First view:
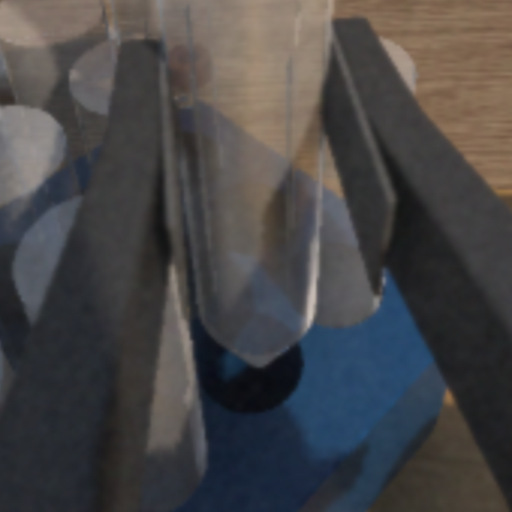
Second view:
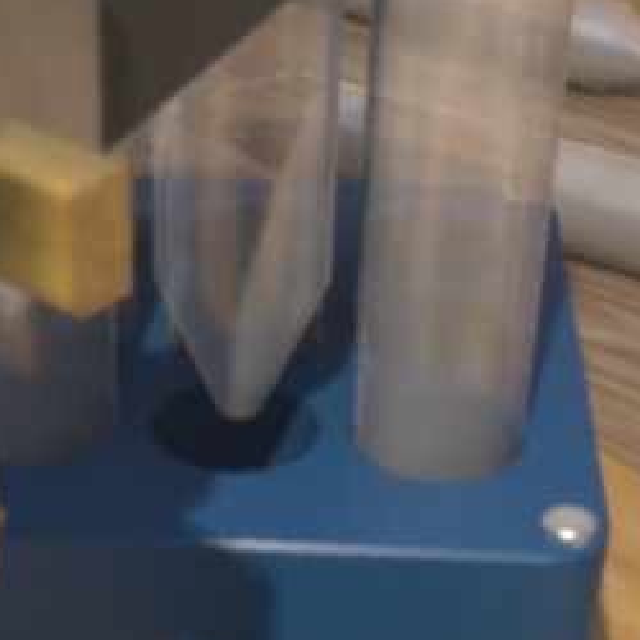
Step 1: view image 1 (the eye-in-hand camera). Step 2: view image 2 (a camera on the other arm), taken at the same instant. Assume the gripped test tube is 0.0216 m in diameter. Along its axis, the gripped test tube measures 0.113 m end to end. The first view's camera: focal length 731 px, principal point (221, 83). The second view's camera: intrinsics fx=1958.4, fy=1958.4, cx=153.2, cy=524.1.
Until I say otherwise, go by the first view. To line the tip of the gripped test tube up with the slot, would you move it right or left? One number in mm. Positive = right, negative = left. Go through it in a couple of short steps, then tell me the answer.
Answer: Tip at (258, 354), slot at (249, 360)
Gap along the axis ≈ 4.3 mm
Pushed straight in, it lands at (258, 364)
Its miss has a component of 9.4 px right
Scale that way ≈ 4.84 px/mm
Offset = 9.4 / 4.84 = 1.9 mm
Answer: -1.9
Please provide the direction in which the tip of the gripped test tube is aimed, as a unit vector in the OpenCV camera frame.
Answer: [0.05, 0.75, 0.65]
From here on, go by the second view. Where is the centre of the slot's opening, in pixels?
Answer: (234, 425)
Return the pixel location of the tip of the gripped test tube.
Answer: (239, 407)
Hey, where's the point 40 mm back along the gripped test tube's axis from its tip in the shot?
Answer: (245, 117)
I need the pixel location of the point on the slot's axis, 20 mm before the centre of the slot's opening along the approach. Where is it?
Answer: (237, 291)
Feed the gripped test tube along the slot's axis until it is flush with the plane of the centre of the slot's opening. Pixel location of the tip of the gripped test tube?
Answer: (238, 434)
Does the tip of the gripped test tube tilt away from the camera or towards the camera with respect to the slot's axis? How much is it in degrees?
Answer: 0°
